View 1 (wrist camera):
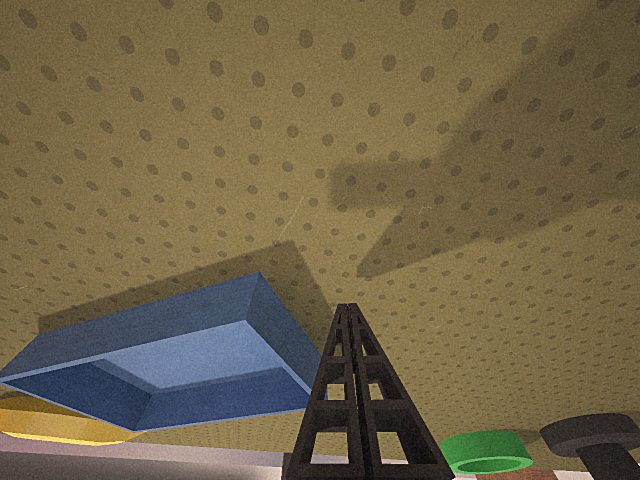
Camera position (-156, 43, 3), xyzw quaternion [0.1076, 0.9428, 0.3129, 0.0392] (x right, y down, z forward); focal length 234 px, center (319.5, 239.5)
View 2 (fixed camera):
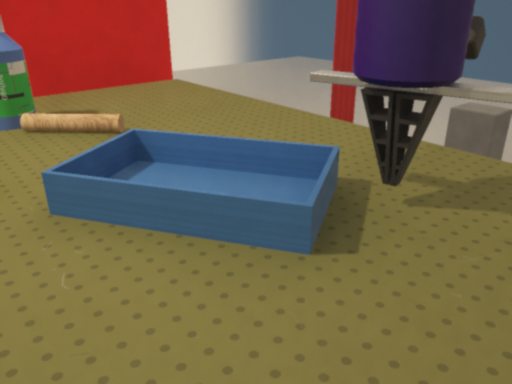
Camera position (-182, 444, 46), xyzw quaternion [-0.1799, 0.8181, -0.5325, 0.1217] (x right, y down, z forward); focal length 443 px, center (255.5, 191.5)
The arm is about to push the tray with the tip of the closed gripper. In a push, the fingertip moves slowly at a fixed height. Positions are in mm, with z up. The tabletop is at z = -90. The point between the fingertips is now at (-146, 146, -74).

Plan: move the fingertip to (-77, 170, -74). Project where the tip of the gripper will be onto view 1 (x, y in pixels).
(244, 347)

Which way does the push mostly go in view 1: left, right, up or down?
left

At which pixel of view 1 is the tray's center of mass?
(186, 362)

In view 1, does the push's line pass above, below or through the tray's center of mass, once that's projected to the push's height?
Through it

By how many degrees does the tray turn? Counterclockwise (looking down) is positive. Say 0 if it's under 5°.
0

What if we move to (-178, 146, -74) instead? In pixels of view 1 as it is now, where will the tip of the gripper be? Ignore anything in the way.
(410, 299)

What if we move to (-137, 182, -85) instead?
(341, 330)

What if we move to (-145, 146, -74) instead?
(344, 308)

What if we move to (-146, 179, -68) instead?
(356, 351)
